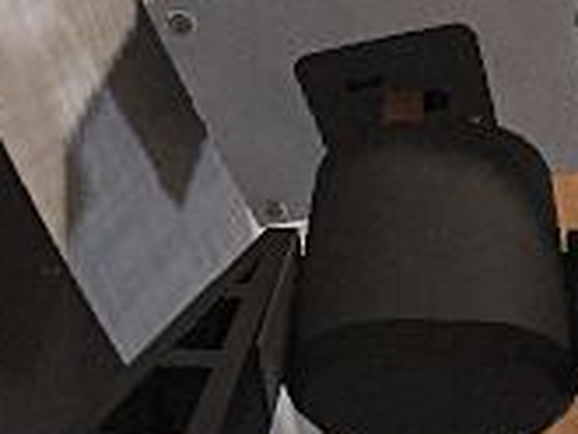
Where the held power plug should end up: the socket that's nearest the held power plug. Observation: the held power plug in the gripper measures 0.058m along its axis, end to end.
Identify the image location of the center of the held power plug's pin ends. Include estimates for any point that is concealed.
(434, 123)

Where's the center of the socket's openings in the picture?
(400, 108)

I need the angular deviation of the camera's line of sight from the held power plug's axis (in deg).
37

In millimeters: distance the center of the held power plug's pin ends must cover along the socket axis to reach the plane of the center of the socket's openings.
4.7 mm

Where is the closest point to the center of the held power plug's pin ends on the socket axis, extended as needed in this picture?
(400, 123)

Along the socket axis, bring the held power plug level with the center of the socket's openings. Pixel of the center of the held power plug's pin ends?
(434, 107)

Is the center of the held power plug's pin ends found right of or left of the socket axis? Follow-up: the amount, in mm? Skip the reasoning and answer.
6.0 mm right

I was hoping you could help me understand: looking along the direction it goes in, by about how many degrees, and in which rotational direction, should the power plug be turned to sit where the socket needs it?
14° counterclockwise
